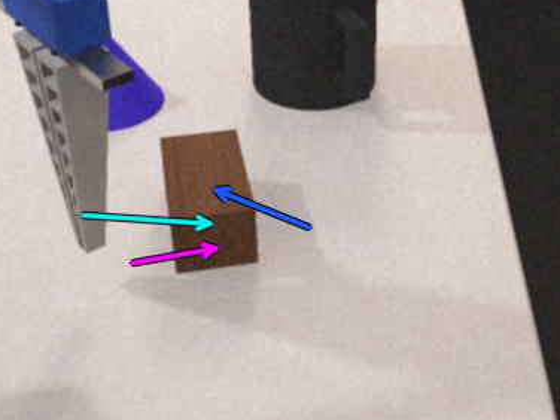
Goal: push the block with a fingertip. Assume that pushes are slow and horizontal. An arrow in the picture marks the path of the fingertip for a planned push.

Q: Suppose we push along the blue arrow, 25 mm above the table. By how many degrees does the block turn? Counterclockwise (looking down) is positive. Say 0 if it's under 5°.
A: -17
